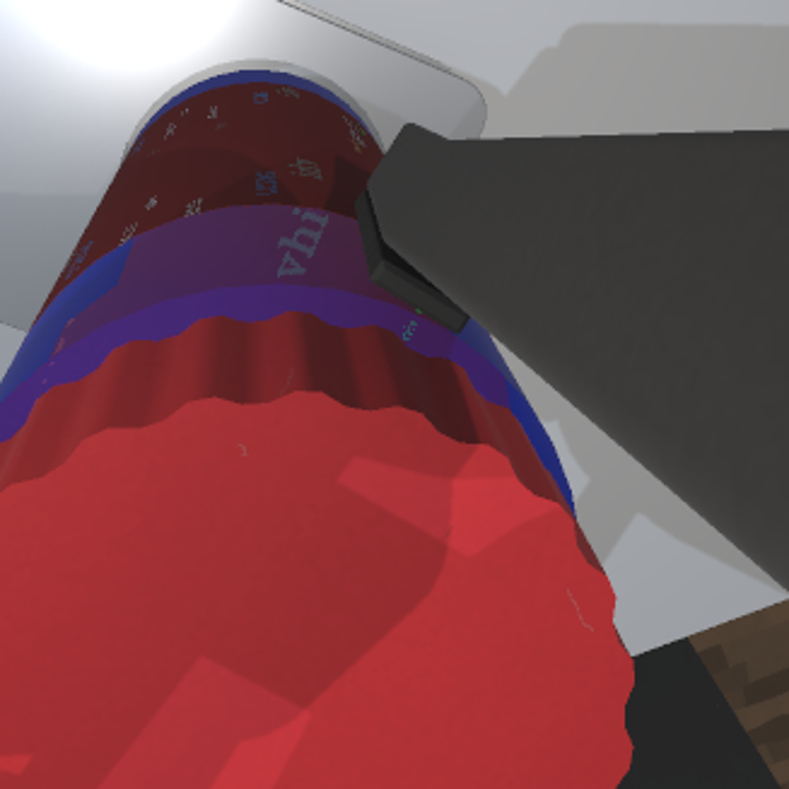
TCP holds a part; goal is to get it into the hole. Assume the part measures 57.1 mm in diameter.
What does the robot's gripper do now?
It's lined up and straight, so push it straight in.

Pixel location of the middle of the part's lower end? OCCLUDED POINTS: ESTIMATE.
(255, 199)

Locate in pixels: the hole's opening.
(256, 193)

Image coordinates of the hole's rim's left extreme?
(116, 200)

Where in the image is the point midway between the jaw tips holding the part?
(251, 436)

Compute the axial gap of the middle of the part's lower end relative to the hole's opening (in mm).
3.7 mm

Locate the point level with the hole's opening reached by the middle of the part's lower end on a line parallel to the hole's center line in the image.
(255, 194)

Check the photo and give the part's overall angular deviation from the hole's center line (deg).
0.2°
